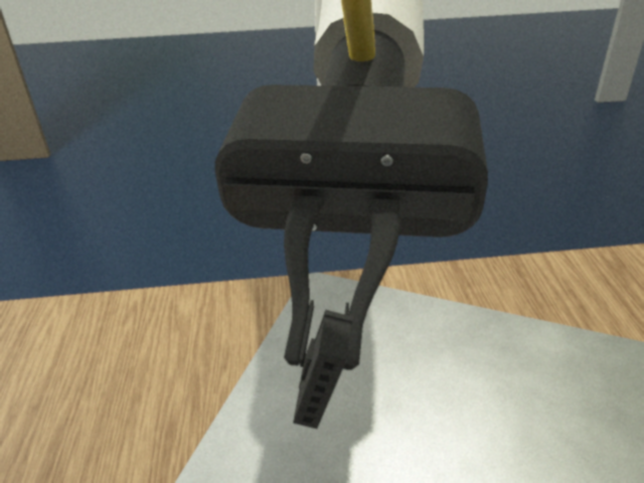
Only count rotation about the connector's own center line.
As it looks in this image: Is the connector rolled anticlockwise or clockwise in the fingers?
Clockwise
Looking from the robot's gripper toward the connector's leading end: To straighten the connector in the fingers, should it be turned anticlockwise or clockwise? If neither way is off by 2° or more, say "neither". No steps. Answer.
Clockwise
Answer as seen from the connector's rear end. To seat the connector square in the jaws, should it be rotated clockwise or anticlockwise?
Clockwise
